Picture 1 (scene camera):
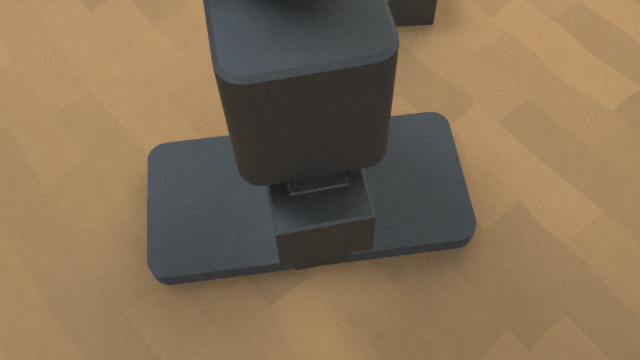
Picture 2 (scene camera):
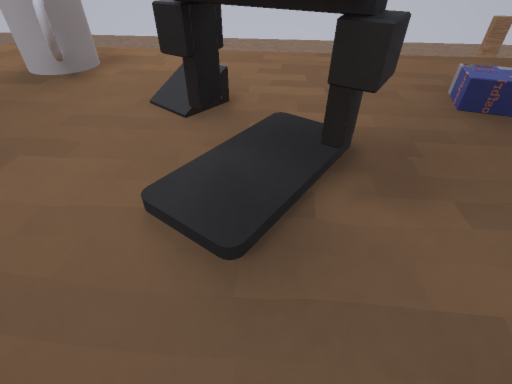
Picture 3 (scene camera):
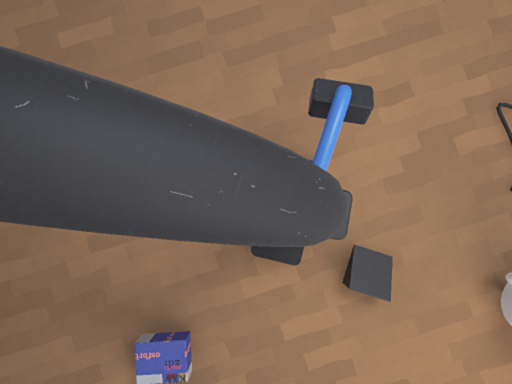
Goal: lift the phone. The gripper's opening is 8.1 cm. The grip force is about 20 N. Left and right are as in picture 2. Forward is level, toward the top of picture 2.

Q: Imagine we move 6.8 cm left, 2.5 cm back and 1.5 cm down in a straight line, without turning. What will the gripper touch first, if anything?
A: Nothing
